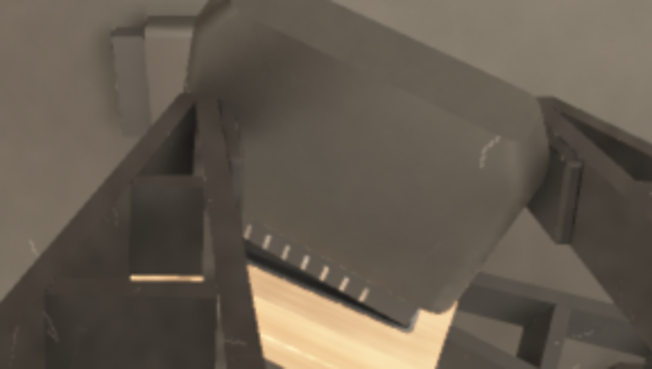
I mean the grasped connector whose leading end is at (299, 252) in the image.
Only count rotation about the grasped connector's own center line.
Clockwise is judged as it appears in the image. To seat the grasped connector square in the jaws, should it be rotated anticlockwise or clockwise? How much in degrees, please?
Anticlockwise, 30°
